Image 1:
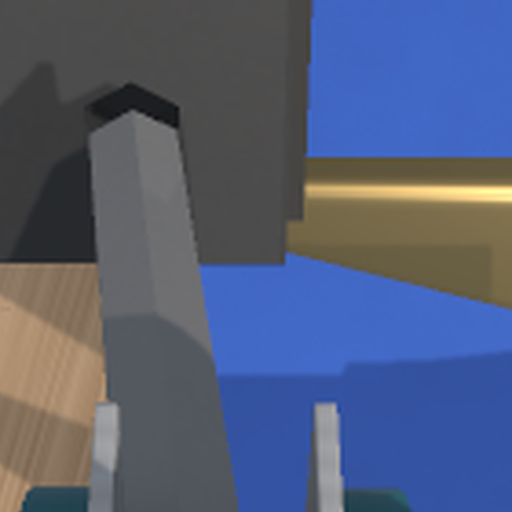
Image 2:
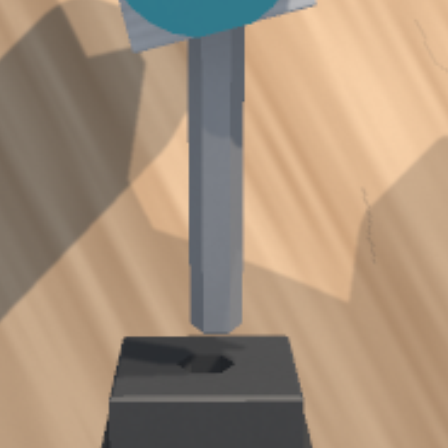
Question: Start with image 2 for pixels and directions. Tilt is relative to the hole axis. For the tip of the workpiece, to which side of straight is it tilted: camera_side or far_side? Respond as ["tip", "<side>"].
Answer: ["tip", "far_side"]

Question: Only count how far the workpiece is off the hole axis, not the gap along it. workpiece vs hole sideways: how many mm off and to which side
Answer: 1.2 mm, right

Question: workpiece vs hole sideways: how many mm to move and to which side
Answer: 1.2 mm, left
